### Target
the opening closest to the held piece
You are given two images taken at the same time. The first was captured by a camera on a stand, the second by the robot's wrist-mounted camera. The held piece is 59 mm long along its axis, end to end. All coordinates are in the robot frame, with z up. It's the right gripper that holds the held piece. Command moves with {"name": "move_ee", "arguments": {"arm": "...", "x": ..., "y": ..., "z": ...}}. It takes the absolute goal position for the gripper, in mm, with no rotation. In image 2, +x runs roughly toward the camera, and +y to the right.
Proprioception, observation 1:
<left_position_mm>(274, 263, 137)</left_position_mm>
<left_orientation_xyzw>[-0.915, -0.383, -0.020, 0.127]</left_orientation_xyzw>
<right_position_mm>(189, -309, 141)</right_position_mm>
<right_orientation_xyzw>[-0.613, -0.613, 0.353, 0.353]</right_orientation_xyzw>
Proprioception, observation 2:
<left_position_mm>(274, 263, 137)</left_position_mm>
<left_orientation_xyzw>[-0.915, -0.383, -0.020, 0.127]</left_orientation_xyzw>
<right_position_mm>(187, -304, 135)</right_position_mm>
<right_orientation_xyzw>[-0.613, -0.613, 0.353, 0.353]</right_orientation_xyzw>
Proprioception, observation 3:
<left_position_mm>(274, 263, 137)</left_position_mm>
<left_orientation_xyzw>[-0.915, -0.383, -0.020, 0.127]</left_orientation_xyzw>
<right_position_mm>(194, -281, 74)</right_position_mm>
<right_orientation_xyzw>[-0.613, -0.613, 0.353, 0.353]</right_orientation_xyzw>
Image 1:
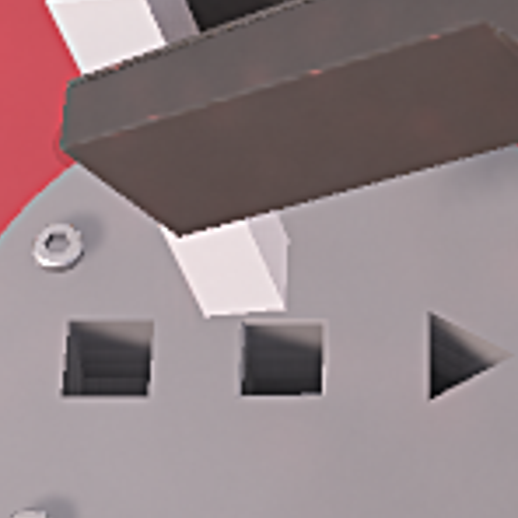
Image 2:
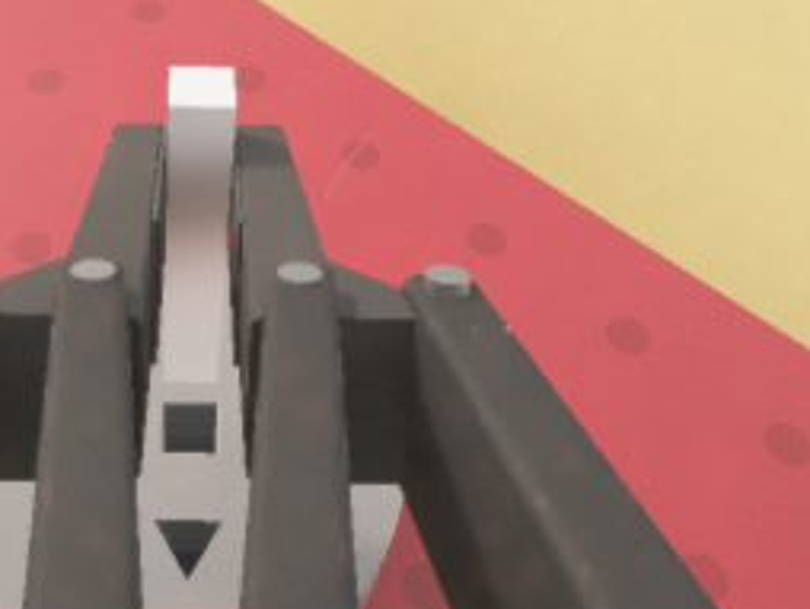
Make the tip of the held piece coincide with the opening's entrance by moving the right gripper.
{"name": "move_ee", "arguments": {"arm": "right", "x": 197, "y": -281, "z": 55}}
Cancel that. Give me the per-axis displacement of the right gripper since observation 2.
(7, 23, -61)
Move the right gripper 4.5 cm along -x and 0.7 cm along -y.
{"name": "move_ee", "arguments": {"arm": "right", "x": 149, "y": -288, "z": 74}}
